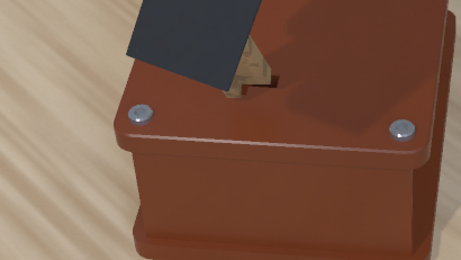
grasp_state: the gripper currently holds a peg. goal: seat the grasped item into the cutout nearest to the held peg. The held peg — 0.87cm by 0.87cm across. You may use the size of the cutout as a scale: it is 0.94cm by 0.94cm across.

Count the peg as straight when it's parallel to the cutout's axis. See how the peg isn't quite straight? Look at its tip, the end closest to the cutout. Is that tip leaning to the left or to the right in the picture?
Right

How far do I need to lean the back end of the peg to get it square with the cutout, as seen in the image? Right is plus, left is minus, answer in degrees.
10°

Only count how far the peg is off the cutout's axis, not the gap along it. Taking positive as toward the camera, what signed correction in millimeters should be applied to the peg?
-5 mm

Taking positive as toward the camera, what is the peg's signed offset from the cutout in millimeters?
+5 mm

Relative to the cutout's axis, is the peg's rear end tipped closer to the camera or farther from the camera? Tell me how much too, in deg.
Closer, 31°

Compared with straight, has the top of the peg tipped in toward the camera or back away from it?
It has tipped 31 degrees in toward the camera.
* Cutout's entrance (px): (255,79)
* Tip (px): (249,76)
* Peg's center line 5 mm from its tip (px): (244,69)
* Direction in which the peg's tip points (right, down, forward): [0.21, 0.29, 0.93]
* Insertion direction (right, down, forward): [0.08, 0.75, 0.66]
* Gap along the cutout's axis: 5 mm
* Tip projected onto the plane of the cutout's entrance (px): (251,97)
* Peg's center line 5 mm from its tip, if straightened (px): (247,57)
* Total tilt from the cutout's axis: 32°
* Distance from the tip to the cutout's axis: 5 mm
